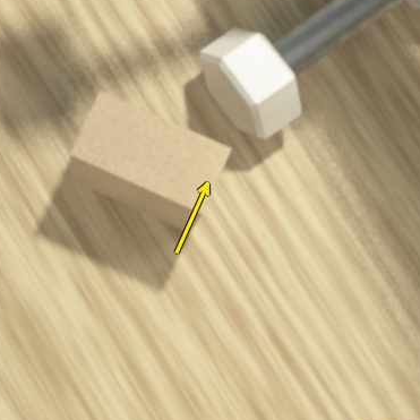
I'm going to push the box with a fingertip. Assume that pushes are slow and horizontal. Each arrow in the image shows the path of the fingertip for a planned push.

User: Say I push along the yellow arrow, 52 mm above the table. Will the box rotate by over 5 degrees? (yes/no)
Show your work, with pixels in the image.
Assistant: The push goes from (176, 252) to (207, 184).
In the image, it goes mostly up.
The center of mass is at (147, 164). Projected to the push's height, it's at (149, 156).
The push's line passes right of the center of mass.
Pushing up, right of the center of mass, turns it counterclockwise.
Answer: yes
